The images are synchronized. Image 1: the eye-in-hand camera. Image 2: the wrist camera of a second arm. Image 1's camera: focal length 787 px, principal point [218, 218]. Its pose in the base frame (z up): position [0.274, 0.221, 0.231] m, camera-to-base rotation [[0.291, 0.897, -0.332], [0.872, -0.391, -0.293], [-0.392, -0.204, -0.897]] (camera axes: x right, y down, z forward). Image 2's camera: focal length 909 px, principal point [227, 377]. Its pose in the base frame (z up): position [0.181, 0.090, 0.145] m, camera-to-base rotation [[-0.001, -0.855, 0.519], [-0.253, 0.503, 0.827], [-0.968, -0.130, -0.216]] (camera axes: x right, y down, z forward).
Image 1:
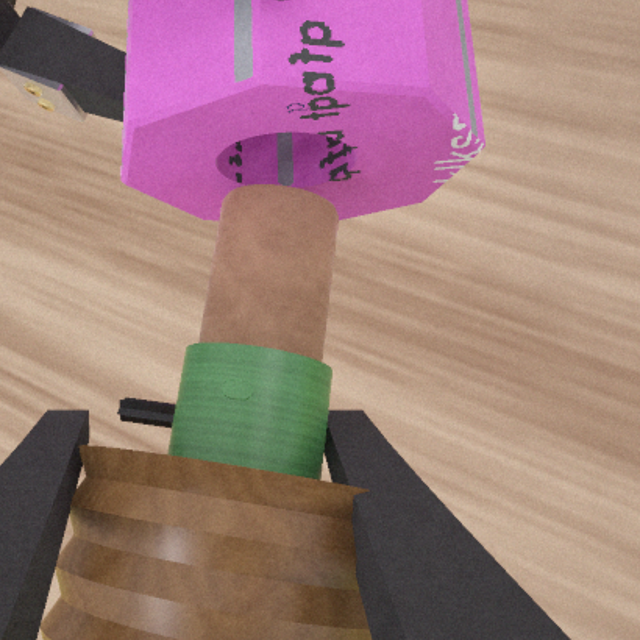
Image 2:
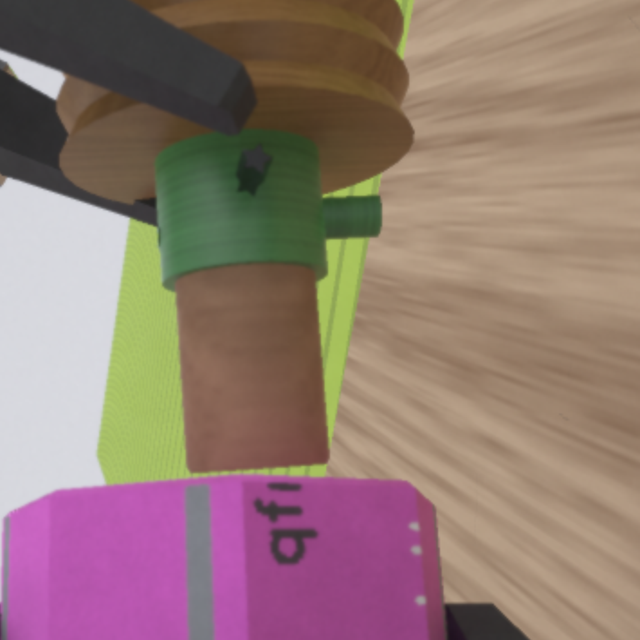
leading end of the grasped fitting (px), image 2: [258, 468]
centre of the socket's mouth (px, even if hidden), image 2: [200, 505]
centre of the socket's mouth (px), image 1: [285, 162]
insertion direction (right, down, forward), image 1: [0.00, -0.94, 0.33]
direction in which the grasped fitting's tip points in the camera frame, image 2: [0.07, 0.99, -0.10]
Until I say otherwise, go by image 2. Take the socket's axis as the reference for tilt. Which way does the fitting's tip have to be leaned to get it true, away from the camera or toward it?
Toward
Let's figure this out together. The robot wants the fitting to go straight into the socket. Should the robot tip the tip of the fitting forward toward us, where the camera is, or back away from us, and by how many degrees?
Forward toward us, 9 degrees.
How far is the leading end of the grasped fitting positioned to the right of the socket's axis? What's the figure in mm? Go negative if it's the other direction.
7.8
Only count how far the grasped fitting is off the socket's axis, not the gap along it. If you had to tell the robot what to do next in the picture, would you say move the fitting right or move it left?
I'd say move it left.
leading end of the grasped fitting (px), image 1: [280, 206]
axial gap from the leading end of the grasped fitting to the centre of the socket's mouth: 4.3 mm
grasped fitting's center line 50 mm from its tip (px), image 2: [232, 99]
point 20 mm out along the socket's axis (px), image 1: [289, 289]
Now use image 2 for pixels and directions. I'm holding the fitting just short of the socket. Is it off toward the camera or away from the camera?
It's off toward the camera.
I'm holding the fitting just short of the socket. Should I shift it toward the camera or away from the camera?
I should shift it away from the camera.
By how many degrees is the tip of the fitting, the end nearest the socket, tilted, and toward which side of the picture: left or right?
2° to the right
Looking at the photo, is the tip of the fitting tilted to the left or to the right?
To the right.
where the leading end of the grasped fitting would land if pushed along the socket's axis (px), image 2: [260, 501]
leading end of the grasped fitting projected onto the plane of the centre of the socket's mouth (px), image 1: [279, 182]
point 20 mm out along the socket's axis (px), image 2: [196, 358]
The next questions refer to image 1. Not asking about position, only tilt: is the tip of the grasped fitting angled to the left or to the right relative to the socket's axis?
right
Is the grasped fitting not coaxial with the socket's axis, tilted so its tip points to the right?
yes
